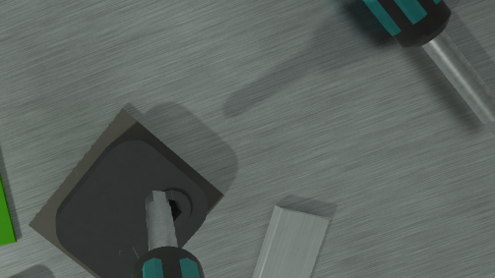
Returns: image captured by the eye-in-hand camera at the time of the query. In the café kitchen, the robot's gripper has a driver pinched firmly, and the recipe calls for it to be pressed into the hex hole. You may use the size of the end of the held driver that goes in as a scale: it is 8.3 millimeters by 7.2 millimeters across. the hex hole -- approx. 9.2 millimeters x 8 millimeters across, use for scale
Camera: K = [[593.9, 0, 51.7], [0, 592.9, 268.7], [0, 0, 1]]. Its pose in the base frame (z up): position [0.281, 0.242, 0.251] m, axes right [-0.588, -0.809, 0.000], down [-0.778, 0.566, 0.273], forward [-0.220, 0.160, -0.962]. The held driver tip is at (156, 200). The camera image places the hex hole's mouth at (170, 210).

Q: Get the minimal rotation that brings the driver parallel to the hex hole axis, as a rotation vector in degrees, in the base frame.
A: [12, 6, 0]
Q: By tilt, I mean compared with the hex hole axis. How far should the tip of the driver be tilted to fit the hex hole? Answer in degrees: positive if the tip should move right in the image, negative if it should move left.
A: -6°
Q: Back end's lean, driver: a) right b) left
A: b
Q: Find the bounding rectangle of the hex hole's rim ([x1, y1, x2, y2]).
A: [159, 199, 181, 220]
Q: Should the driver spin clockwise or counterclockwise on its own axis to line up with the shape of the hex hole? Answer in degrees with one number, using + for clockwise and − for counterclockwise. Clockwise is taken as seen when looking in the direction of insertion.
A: 4
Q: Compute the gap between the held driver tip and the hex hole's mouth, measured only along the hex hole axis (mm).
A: 24.4 mm
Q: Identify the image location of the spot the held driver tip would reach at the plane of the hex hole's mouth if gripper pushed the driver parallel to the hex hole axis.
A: (146, 190)
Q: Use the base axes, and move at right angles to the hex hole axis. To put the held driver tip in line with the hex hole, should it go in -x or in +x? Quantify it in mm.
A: -x, 12.1 mm
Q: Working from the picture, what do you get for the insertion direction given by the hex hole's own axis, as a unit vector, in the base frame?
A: [0.00, 0.00, -1.00]
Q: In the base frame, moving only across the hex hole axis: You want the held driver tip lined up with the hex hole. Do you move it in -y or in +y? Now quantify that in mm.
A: -y, 3.3 mm
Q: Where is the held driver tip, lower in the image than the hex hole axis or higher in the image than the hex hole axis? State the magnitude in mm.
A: Higher, 7.9 mm
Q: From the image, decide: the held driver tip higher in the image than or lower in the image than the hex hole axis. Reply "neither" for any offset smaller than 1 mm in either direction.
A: Higher
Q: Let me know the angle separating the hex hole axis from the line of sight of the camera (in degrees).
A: 15 deg
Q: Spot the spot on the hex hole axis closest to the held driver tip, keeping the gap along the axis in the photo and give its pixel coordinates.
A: (184, 222)
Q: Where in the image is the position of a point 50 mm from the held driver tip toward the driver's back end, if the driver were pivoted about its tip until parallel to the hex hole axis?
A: (189, 230)
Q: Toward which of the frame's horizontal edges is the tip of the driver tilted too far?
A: Toward the top edge
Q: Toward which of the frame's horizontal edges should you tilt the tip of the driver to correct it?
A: Toward the bottom edge
